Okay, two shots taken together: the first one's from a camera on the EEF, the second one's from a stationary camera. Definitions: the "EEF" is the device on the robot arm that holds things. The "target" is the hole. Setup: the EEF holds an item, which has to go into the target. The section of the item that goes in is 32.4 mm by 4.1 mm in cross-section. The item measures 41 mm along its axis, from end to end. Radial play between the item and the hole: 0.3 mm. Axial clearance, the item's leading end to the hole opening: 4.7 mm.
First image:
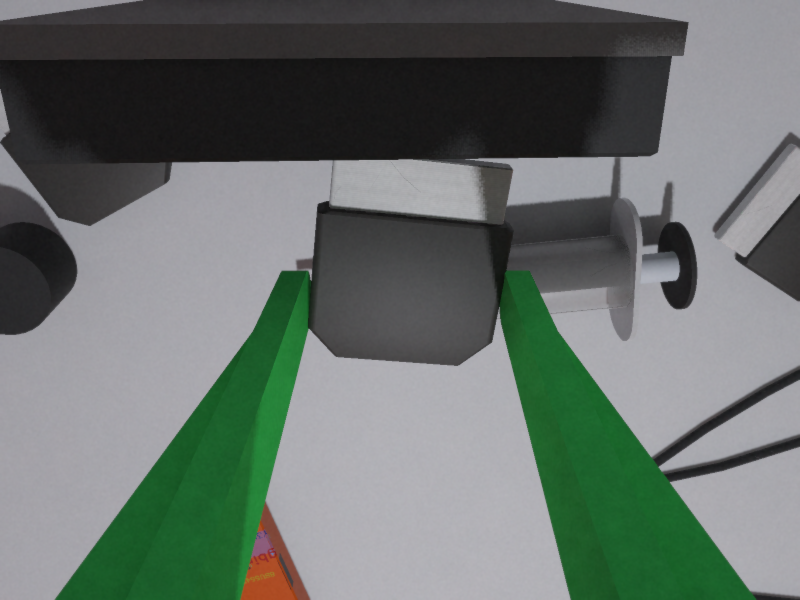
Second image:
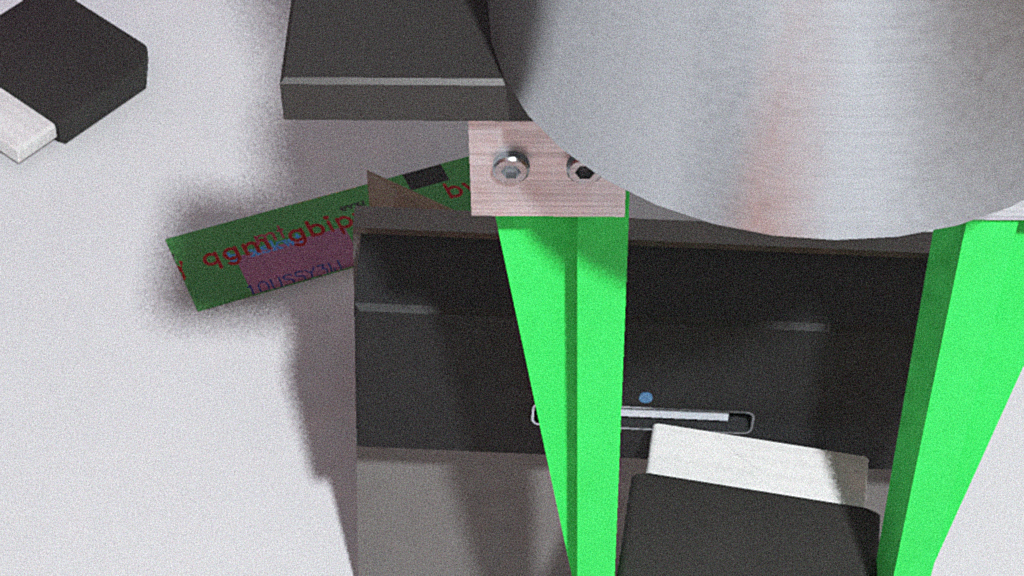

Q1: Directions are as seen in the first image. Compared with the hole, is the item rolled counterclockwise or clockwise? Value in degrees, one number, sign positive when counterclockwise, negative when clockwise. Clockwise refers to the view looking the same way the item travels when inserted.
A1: -2
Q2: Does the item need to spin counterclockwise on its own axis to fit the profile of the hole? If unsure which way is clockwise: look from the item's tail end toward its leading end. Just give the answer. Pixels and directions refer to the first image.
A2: Yes
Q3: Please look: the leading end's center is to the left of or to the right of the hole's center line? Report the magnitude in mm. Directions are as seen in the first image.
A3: Right, 17.4 mm
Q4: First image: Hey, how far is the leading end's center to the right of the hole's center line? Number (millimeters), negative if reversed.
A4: 17.4
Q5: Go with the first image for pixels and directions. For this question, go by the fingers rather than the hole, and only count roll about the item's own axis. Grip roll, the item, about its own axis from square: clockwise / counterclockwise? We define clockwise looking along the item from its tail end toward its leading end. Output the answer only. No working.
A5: Clockwise
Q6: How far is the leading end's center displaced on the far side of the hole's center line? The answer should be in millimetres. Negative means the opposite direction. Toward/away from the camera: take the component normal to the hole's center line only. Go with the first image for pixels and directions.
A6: 0.1
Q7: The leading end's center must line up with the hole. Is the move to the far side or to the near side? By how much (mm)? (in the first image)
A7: Near side, 0.1 mm
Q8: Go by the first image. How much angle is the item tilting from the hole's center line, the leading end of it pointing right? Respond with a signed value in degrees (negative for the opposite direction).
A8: 7
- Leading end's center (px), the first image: (424, 156)
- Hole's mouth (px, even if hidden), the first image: (325, 131)
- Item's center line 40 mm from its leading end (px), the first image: (397, 353)
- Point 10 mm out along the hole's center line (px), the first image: (328, 187)
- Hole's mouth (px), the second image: (642, 418)
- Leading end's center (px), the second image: (759, 447)
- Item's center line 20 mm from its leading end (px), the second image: (748, 554)
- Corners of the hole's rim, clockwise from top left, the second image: (534, 403), (753, 413), (749, 432), (533, 423)
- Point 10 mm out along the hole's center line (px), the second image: (643, 470)
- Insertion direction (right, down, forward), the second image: [0.02, -0.74, 0.68]
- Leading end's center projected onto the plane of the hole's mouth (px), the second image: (757, 423)
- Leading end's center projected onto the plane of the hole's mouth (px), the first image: (424, 130)
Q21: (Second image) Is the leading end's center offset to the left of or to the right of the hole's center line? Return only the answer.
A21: Right
